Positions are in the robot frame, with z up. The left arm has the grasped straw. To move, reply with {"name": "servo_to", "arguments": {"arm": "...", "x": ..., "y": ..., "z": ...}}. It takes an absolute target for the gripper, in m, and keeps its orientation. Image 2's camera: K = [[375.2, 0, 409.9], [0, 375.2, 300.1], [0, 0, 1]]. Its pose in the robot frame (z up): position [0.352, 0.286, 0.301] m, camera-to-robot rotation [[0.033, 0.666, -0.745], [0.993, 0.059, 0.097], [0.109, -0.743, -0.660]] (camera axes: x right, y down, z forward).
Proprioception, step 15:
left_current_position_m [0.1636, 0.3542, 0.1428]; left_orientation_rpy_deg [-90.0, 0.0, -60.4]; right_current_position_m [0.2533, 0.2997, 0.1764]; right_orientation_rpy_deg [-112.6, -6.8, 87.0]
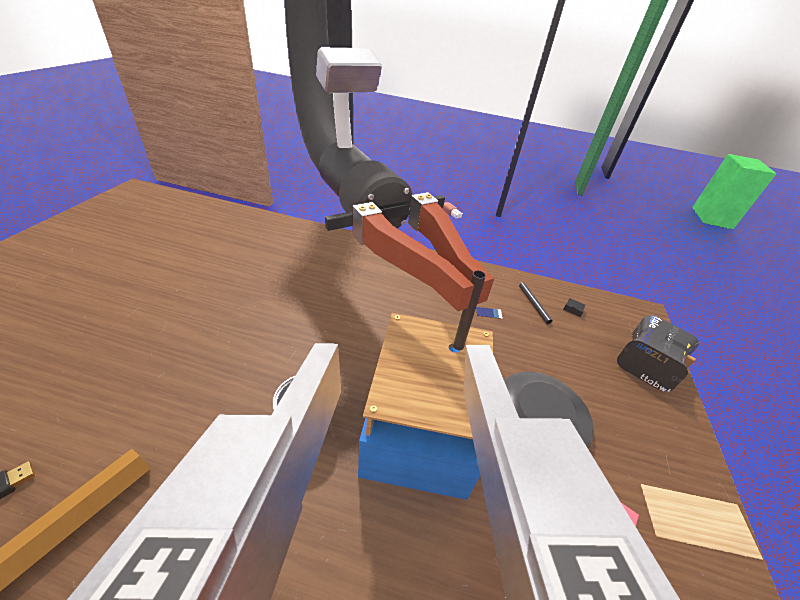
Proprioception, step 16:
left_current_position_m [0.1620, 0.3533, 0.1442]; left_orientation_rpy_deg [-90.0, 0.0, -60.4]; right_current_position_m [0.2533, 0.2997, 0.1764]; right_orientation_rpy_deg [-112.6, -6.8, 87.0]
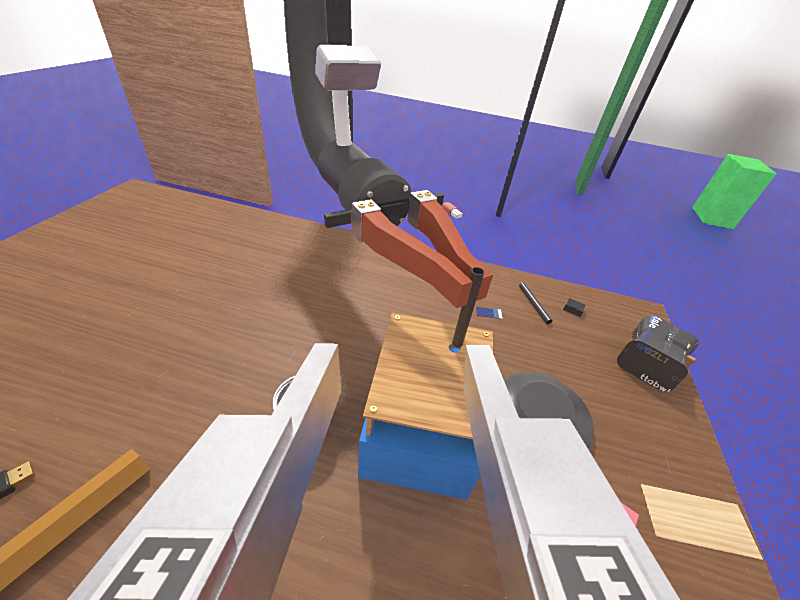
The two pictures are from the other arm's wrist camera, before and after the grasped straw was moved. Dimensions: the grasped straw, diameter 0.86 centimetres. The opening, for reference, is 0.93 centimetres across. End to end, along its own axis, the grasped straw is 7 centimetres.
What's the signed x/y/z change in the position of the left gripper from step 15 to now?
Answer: [-0.0016, -0.0009, 0.0014]
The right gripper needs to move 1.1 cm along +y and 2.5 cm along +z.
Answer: {"name": "servo_to", "arguments": {"arm": "right", "x": 0.2533, "y": 0.3107, "z": 0.2014}}
